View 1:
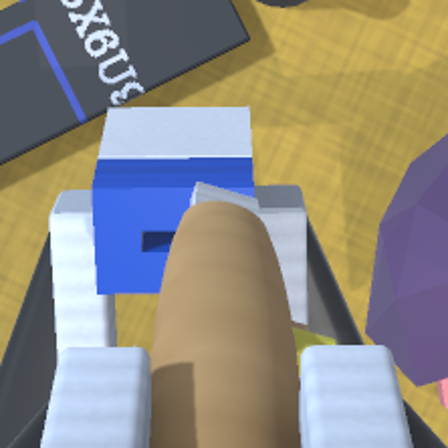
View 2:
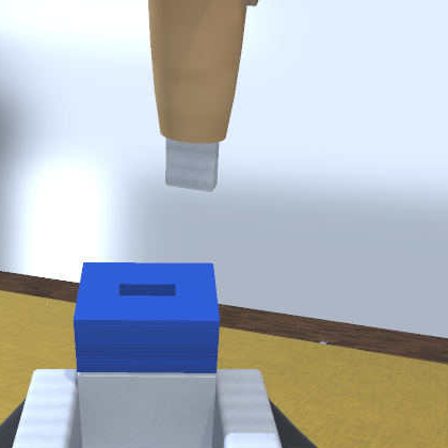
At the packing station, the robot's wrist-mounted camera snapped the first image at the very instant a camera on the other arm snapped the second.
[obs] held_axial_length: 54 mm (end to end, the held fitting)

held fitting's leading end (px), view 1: [224, 197]
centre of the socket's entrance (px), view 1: [174, 241]
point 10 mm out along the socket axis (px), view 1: [170, 287]
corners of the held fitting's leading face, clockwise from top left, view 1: [196, 180], [258, 198], [252, 215], [190, 197]
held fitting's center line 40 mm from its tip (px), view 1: [226, 439]
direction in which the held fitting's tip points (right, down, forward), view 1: [0.01, -0.40, 0.92]
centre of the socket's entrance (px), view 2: [147, 289]
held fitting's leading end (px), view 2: [191, 186]
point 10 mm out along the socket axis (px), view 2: [147, 217]
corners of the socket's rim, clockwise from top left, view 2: [119, 283], [175, 284], [175, 295], [118, 295]
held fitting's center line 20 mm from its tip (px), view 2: [196, 22]
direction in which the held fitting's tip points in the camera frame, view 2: [0.00, 0.85, 0.53]
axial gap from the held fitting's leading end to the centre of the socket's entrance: 9 mm
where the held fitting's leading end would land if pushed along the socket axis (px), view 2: [188, 250]
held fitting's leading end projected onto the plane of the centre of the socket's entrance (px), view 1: [224, 159]
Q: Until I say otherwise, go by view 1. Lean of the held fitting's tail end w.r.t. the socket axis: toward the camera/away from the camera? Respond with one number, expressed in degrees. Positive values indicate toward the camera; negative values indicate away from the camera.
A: 0.4
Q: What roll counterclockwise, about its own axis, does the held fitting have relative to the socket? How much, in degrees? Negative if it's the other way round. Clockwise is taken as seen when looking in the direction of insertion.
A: -18.4
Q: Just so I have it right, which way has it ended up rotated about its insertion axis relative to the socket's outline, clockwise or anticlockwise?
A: Clockwise
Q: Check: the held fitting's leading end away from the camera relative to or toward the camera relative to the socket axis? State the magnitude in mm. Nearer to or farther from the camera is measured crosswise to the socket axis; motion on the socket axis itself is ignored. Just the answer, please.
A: toward, 10 mm
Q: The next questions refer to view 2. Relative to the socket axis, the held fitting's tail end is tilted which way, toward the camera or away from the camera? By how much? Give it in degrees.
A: away, 0.4°
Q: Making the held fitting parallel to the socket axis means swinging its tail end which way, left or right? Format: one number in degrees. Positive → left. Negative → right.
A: -0.1
